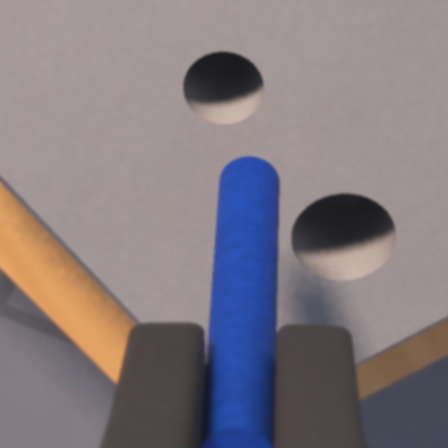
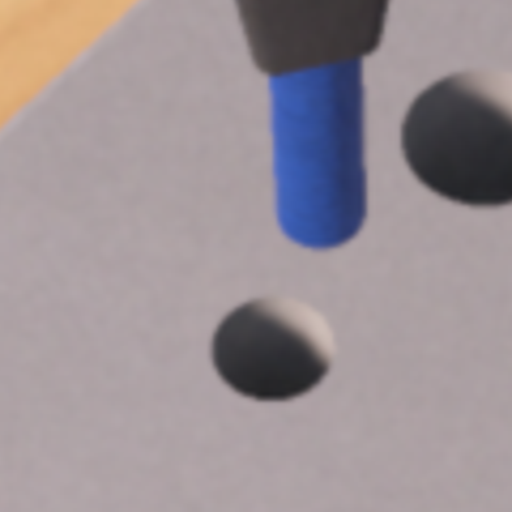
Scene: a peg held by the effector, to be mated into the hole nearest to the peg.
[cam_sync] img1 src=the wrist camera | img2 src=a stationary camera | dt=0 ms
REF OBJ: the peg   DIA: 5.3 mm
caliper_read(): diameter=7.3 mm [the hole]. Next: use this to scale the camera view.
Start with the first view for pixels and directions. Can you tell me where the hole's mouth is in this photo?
[223, 88]
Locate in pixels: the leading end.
[249, 183]
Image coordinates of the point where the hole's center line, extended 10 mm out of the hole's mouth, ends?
[221, 149]
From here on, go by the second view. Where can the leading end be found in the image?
[321, 210]
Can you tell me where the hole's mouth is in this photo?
[272, 348]
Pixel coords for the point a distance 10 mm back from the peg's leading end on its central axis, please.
[317, 114]
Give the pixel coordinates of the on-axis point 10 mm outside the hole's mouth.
[271, 254]
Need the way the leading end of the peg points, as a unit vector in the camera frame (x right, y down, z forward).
[-0.01, 0.65, 0.76]
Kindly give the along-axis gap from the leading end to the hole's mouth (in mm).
9.7
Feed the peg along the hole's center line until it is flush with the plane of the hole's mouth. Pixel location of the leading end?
[321, 302]
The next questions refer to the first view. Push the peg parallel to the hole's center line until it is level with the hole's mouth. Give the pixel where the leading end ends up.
[250, 123]
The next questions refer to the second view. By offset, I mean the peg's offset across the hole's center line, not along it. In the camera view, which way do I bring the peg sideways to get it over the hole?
To the left
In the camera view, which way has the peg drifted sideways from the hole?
To the right
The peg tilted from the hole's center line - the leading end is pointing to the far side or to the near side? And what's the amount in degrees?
1° to the far side
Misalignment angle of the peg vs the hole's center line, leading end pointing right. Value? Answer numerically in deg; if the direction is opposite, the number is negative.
+1
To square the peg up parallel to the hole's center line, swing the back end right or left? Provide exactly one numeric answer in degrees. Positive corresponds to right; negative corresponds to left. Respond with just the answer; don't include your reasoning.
+1
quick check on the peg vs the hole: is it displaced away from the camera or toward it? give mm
away from the camera, 3.2 mm
